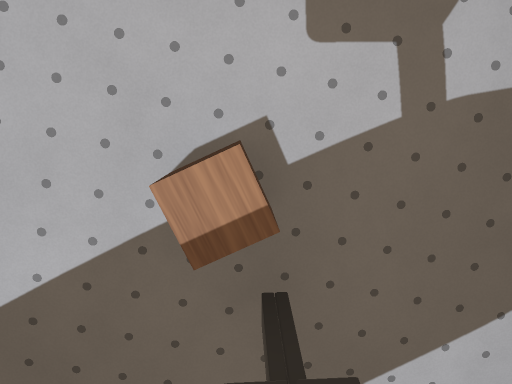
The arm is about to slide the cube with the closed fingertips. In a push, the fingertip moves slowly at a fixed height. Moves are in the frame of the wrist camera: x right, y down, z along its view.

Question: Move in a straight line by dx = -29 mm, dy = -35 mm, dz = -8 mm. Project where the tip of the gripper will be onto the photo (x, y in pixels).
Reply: (190, 212)

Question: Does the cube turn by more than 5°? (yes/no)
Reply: yes

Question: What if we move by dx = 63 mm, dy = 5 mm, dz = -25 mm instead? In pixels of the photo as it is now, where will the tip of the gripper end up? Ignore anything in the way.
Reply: (501, 356)
